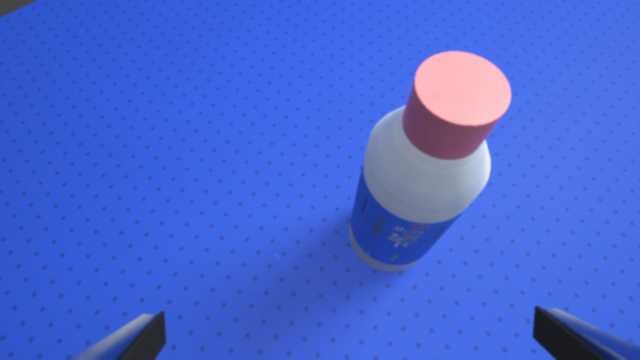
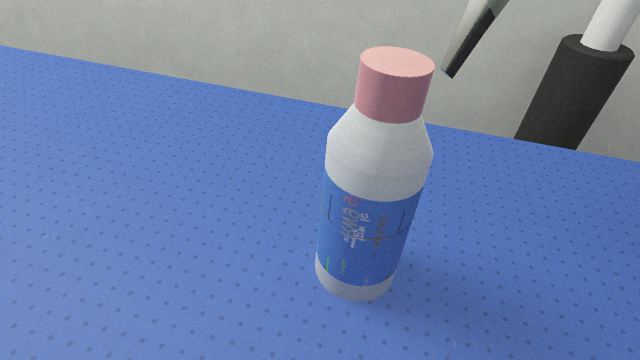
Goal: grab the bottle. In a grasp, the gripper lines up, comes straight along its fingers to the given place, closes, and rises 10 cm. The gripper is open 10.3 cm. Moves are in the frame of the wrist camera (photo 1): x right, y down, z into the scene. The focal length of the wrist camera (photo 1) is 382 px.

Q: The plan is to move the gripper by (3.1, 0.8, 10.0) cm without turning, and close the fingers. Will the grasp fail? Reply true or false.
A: true

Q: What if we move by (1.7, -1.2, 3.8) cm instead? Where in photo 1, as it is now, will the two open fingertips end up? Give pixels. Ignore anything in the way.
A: (252, 255) and (523, 252)

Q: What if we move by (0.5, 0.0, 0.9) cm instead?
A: (194, 315) and (533, 310)

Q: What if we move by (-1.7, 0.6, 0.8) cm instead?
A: (120, 335) and (461, 330)

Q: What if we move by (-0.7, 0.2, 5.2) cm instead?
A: (198, 282) and (445, 279)

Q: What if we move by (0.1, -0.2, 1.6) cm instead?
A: (189, 300) and (510, 296)

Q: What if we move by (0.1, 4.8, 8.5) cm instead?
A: (237, 356) and (442, 353)

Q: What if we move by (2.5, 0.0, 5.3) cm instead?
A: (276, 277) and (521, 274)
